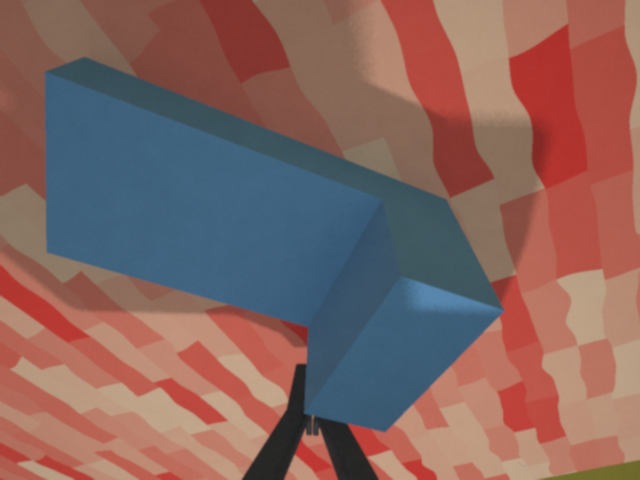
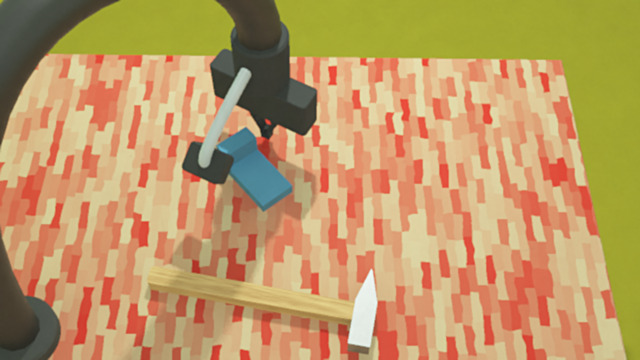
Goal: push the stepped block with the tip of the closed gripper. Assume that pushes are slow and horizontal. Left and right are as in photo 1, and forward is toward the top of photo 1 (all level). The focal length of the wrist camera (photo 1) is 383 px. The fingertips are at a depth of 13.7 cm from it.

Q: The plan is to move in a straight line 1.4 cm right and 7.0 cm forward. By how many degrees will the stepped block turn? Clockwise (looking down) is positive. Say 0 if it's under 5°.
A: -47

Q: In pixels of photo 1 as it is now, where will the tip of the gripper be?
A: (365, 204)

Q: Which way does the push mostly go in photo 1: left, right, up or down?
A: up

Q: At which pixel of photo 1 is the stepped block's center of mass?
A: (289, 251)
